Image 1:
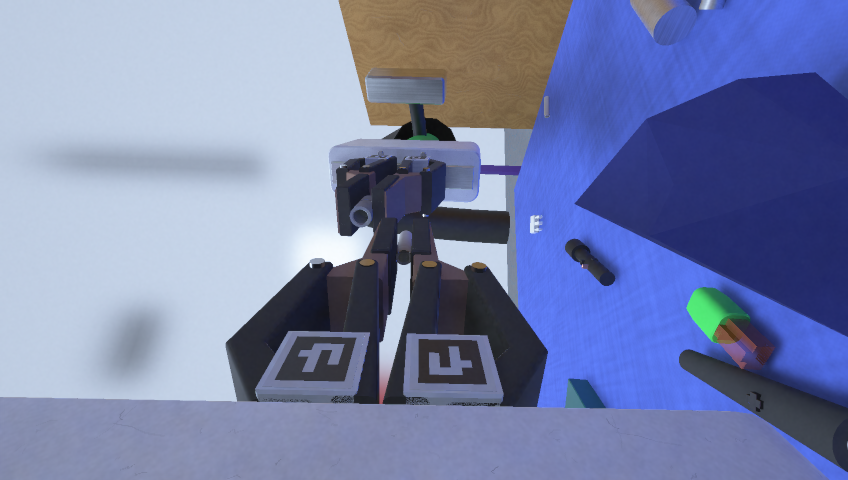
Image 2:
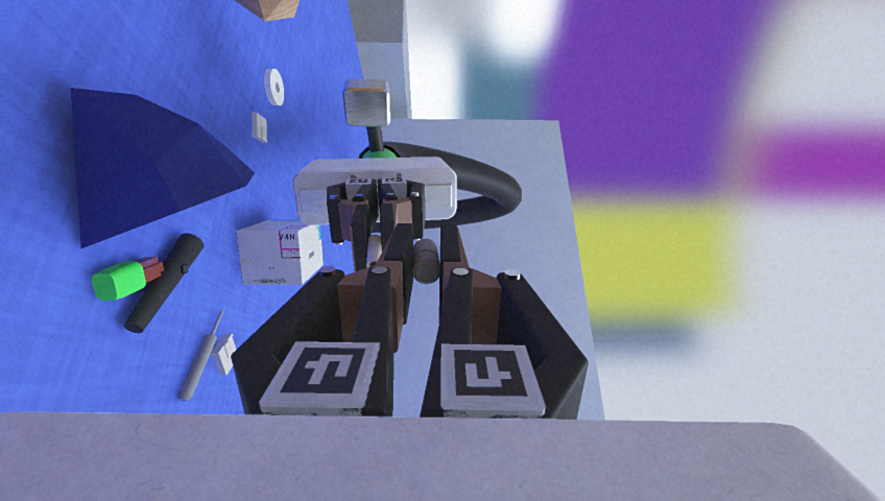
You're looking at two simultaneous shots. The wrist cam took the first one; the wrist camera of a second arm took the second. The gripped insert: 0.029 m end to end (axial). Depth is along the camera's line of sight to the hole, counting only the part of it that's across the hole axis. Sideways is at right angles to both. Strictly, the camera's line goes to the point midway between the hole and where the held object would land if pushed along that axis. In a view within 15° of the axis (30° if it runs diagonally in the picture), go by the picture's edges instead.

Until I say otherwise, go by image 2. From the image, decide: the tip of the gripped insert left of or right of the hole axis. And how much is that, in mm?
left, 22.1 mm
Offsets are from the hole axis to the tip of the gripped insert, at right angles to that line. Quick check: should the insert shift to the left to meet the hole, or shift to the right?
It should shift to the right.
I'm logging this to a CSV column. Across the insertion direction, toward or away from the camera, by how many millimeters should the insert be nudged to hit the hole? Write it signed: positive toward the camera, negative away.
11.3
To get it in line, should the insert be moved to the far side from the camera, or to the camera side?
To the camera side, 11.3 mm.
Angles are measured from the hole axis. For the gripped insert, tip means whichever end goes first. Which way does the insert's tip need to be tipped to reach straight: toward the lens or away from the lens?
Toward the lens, by 3°.
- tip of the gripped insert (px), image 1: (406, 237)
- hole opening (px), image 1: (360, 217)
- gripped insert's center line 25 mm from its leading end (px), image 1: (404, 254)
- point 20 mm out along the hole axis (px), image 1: (350, 230)
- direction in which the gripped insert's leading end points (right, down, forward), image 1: [-0.01, -0.31, 0.95]
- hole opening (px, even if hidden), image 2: (425, 249)
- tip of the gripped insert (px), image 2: (374, 265)
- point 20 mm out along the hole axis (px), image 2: (423, 234)
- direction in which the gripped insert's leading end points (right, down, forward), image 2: [0.15, 0.43, -0.89]
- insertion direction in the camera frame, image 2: [0.07, 0.38, -0.92]
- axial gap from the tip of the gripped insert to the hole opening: 3.0 mm
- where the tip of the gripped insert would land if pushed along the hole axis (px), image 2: (373, 268)
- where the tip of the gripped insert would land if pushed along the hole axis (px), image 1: (406, 235)
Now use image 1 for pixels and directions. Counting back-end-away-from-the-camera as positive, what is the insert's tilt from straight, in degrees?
-5 degrees
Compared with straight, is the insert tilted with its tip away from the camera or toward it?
It's tilted with its tip away from the camera.
